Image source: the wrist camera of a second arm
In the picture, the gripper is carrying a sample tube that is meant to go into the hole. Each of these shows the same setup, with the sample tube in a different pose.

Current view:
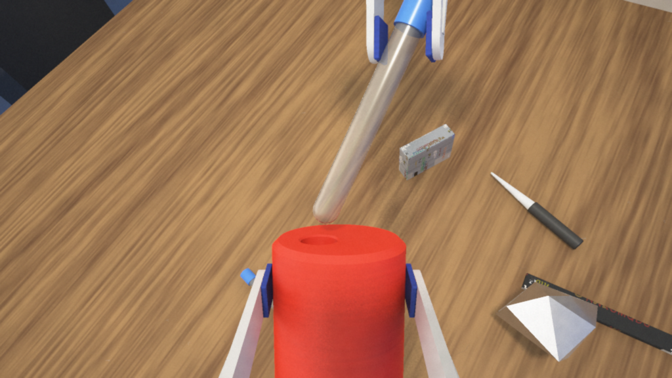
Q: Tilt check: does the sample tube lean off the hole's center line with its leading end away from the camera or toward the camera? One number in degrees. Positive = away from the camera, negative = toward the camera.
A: 0
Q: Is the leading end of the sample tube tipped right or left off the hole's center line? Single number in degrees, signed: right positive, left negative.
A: -25
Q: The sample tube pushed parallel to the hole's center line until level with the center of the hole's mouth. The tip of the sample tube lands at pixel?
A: (320, 236)

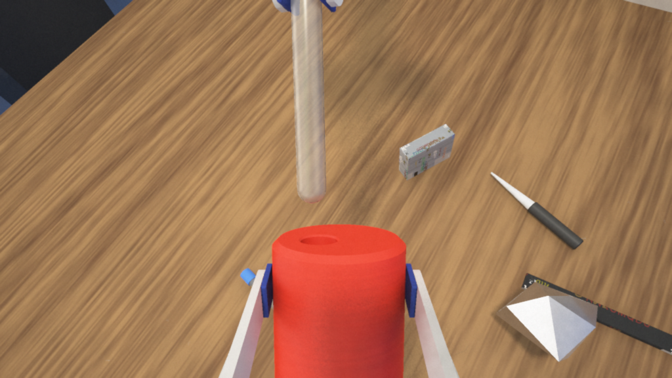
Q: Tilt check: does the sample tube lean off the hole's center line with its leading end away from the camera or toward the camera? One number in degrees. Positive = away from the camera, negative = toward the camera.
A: 0
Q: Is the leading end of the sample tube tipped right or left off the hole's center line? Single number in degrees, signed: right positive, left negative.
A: 1
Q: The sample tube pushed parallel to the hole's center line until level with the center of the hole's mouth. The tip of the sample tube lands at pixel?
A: (312, 244)

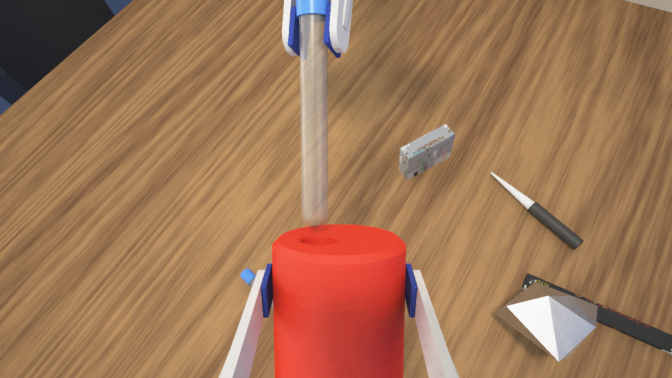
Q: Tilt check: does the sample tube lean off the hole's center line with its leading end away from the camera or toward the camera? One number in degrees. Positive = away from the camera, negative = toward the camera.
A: 0
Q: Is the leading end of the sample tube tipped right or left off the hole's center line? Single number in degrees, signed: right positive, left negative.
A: 0
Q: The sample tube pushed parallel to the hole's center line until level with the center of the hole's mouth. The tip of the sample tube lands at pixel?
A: (315, 234)

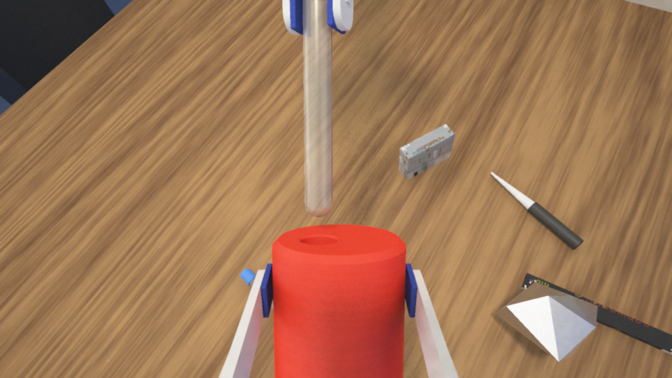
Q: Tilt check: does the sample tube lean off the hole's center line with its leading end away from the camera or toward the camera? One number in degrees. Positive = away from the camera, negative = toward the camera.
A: 0
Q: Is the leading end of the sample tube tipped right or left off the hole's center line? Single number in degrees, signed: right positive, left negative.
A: 0
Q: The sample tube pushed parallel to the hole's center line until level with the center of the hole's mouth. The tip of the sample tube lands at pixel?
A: (319, 239)

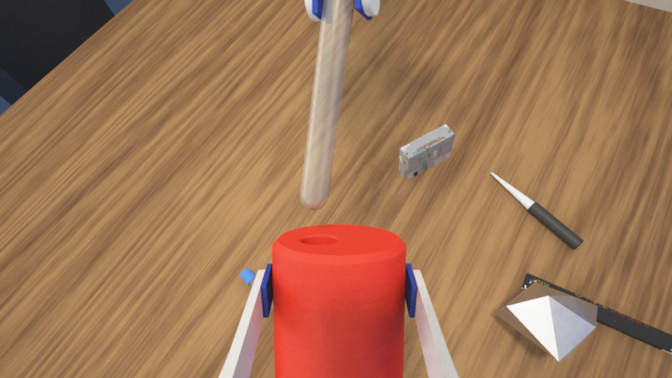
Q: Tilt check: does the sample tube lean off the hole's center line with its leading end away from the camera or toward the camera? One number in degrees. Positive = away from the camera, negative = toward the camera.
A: 3
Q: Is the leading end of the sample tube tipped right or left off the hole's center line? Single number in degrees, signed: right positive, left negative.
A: -8
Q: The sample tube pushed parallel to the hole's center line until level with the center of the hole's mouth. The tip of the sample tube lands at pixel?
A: (312, 242)

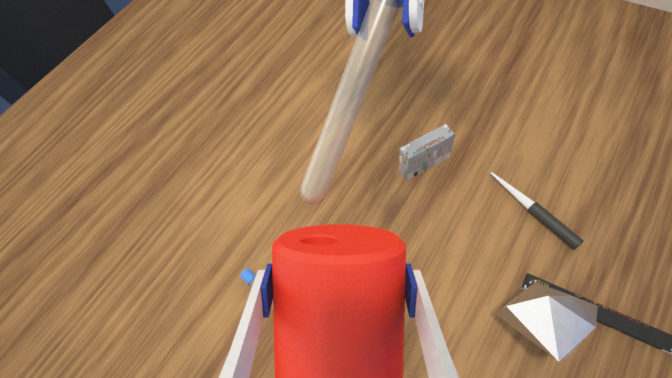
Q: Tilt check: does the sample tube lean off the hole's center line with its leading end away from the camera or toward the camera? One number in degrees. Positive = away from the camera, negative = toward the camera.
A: 3
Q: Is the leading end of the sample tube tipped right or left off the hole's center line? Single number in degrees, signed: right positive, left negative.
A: -21
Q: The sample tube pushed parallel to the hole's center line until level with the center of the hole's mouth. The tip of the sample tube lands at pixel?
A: (309, 236)

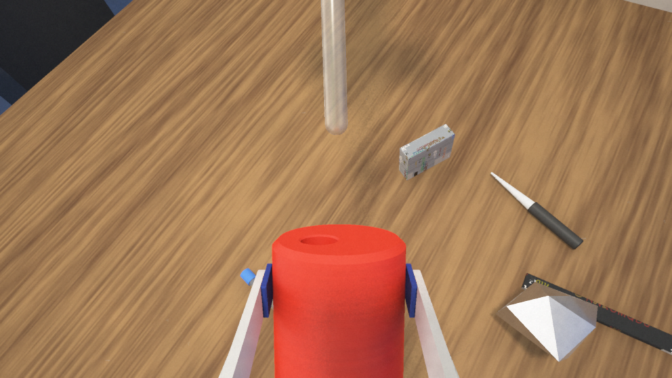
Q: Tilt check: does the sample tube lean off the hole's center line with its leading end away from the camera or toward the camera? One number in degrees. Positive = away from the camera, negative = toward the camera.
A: -1
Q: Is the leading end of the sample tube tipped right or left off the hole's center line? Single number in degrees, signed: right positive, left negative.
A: 2
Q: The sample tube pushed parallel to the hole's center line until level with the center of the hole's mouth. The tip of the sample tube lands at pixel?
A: (336, 219)
